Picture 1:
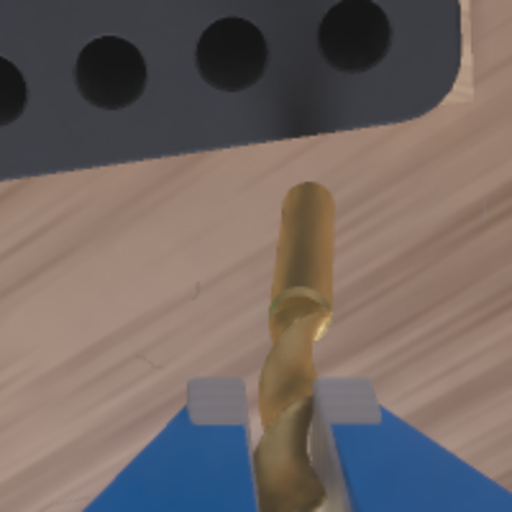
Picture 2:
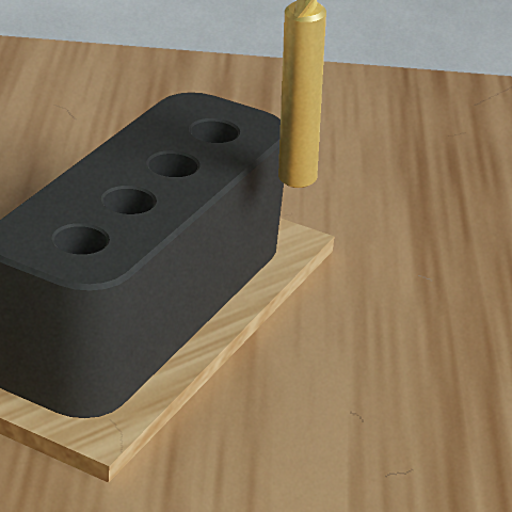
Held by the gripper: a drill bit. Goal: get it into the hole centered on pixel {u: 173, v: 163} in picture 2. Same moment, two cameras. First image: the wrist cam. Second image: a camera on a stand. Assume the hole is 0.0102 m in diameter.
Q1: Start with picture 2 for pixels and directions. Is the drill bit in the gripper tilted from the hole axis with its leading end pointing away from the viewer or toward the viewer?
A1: Away
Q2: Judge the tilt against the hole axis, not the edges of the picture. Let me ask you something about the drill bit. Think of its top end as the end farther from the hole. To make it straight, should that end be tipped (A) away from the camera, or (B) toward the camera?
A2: A
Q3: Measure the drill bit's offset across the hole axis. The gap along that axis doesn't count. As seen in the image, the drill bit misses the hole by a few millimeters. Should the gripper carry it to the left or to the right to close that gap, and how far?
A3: To the left, 25.7 mm
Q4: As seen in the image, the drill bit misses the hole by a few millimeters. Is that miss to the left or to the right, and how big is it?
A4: To the right, 25.7 mm
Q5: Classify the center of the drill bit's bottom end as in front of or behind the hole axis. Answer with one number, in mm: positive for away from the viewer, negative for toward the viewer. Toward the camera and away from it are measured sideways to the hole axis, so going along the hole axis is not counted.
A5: -2.8
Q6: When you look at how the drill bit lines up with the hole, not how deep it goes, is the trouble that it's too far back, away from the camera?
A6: No
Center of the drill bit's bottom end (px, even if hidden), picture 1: (308, 204)
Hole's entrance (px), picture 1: (231, 53)
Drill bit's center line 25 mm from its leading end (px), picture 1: (303, 270)
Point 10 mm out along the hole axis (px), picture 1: (234, 70)
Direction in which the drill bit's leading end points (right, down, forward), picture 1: [0.12, -0.46, 0.88]
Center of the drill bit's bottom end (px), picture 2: (297, 178)
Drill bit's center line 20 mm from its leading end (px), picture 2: (301, 96)
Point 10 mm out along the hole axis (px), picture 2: (176, 121)
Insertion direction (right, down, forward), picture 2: [-0.02, 0.84, 0.55]
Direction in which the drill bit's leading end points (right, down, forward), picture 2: [0.06, 0.78, 0.62]
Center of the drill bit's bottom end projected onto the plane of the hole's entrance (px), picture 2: (297, 181)
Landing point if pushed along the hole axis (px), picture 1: (308, 203)
